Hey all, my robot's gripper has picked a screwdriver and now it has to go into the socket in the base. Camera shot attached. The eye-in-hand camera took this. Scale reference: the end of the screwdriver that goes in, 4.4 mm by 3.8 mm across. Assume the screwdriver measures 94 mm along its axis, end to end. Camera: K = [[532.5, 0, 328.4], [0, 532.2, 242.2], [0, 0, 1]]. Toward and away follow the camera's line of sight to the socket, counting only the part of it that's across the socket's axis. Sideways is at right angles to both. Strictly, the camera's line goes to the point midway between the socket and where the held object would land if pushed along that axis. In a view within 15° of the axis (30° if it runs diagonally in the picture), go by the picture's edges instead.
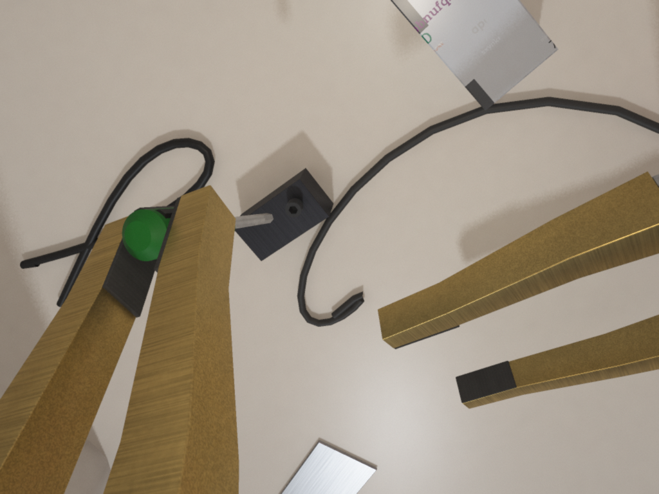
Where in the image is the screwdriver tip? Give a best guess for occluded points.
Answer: [269, 217]

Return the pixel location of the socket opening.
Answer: [293, 210]

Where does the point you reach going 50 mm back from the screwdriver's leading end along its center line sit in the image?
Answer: [215, 225]

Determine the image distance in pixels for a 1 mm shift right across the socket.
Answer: 1.9

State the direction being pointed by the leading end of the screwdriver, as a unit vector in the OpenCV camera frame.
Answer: [0.26, -0.10, 0.96]

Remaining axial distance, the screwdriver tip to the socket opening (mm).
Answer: 43.2 mm

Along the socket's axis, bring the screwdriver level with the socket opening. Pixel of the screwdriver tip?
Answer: [289, 184]

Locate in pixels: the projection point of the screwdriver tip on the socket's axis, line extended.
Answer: [274, 246]

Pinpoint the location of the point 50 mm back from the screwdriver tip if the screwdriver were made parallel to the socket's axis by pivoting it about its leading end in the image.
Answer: [235, 273]

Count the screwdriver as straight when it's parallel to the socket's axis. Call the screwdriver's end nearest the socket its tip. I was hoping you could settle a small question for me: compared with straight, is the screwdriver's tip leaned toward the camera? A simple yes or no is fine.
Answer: No

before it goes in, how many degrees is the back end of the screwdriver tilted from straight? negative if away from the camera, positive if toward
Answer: +14°

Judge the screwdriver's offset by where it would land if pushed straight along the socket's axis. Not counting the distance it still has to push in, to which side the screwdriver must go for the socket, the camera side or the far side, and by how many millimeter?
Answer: To the far side, 11.4 mm.

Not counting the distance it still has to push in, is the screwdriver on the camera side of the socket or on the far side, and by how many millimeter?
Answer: On the camera side, 11.4 mm.

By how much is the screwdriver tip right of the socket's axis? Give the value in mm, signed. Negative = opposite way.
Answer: -8.1

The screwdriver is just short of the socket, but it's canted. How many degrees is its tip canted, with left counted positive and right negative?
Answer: -16°

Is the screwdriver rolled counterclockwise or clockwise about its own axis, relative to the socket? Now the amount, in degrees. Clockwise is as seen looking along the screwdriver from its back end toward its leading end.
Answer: Hard to tell from this view: somewhere between 35° clockwise and 4° clockwise. A closer look or another angle would help.
